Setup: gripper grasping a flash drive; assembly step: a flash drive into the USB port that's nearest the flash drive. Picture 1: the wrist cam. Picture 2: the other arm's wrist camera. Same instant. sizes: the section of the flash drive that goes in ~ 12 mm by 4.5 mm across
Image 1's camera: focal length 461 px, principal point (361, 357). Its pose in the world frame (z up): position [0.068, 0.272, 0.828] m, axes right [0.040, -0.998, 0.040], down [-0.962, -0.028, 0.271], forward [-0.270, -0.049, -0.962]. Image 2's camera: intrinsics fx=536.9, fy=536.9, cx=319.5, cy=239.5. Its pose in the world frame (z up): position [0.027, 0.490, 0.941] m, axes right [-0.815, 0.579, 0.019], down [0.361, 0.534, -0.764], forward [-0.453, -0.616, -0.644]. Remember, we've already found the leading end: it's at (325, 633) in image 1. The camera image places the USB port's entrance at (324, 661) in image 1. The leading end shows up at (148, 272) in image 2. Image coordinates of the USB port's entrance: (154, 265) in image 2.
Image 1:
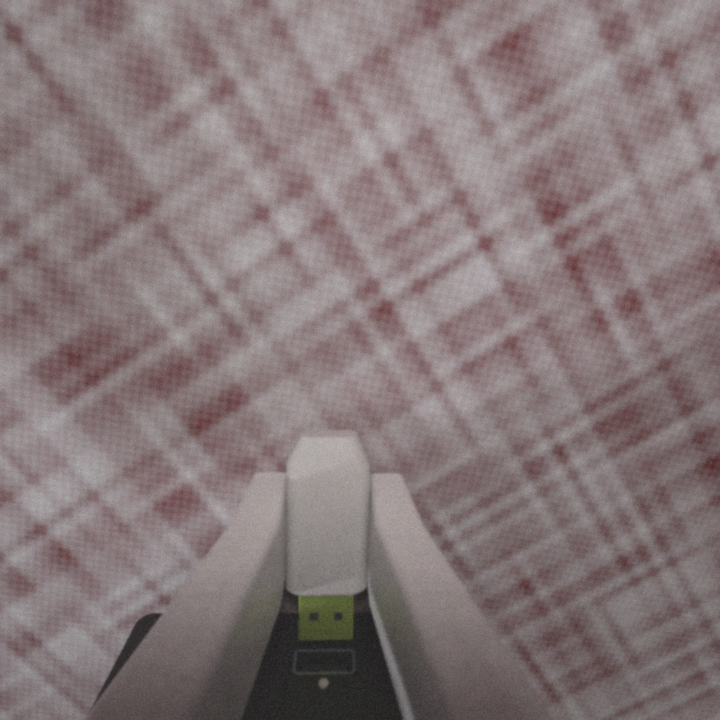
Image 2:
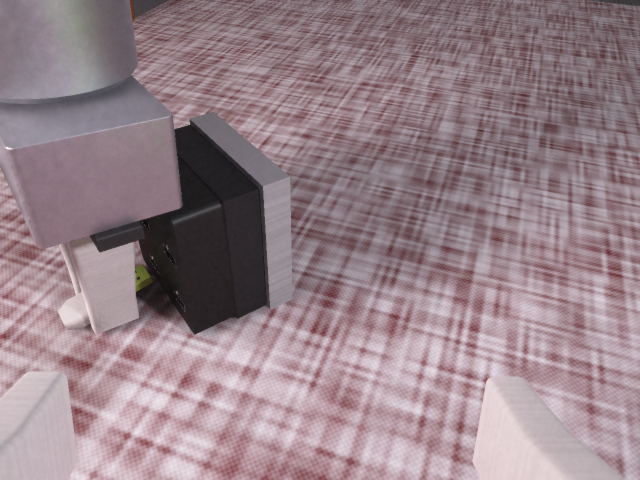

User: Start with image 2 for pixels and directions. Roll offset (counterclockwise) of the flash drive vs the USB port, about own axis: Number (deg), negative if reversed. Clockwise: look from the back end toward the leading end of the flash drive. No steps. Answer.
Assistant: 1

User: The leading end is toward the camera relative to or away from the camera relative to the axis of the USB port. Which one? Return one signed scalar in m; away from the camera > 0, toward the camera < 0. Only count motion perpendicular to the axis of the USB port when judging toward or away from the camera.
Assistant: 0.0023

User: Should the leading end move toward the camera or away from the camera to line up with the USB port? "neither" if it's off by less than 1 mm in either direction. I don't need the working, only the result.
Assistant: Toward

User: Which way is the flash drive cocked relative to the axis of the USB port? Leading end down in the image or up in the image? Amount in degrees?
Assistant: Up, 8°

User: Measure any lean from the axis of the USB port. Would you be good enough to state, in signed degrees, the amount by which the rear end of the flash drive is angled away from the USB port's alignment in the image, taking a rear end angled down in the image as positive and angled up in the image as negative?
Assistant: +8°

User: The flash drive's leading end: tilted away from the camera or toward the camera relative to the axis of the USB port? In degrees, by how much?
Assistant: Toward, 6°
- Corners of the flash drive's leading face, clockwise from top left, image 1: (299, 627), (352, 626), (352, 640), (298, 641)
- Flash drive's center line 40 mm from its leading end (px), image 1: (328, 461)
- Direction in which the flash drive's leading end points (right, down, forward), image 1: [-0.02, 0.99, 0.10]
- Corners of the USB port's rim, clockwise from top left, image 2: (149, 254), (158, 268), (160, 275), (151, 261)
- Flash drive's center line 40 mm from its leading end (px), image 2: (75, 313)
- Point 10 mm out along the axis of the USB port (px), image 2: (136, 272)
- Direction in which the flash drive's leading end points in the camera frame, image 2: [0.80, -0.49, 0.34]
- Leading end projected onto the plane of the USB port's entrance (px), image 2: (155, 269)
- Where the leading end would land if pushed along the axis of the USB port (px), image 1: (325, 648)

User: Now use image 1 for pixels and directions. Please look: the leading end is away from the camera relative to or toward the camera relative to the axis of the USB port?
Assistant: Away

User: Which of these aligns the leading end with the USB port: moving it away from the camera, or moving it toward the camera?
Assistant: Toward
